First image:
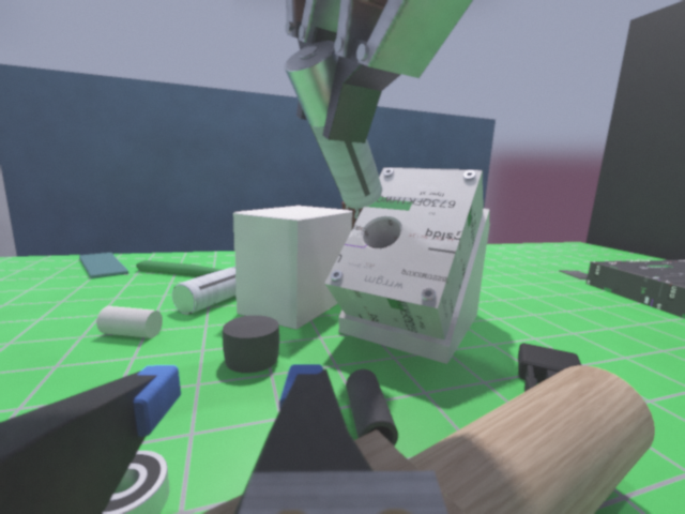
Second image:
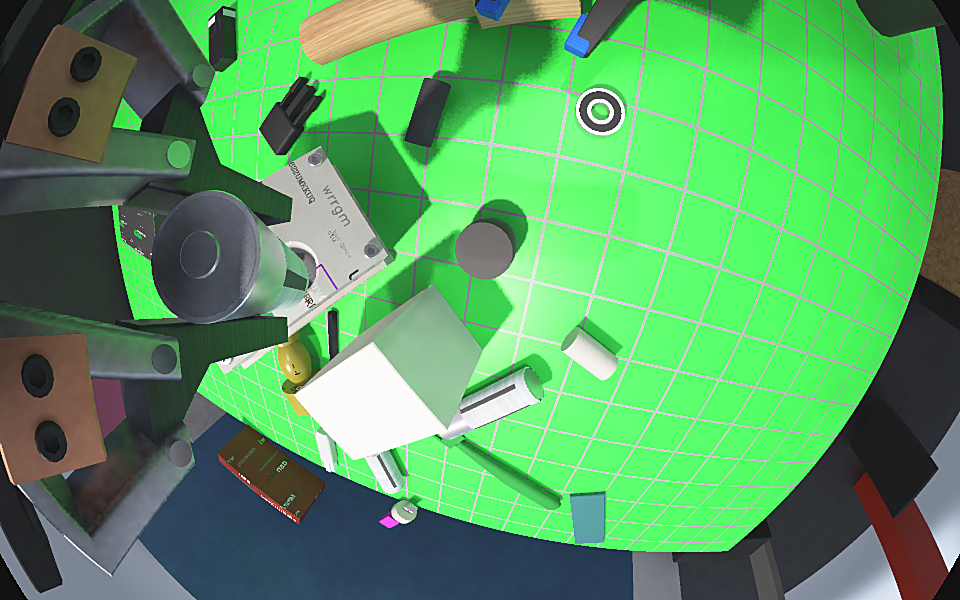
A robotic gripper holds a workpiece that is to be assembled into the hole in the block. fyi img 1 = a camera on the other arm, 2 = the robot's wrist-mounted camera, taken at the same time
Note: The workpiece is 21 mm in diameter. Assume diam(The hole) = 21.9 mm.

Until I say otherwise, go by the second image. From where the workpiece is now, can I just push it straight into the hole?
No. Shift the workpiece 6.3 mm toward the top of the picture. Then push it straight in.
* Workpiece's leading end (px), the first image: [362, 194]
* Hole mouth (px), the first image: [381, 232]
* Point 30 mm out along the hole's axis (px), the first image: [366, 192]
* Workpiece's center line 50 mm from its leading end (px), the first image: [328, 104]
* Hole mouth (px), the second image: [291, 269]
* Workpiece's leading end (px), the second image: [280, 280]
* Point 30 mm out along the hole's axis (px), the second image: [279, 260]
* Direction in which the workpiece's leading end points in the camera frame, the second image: [-0.39, 0.00, 0.92]
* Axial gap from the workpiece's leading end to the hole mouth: 25.1 mm
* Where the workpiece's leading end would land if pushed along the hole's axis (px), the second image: [291, 284]
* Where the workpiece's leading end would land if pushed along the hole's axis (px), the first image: [375, 226]
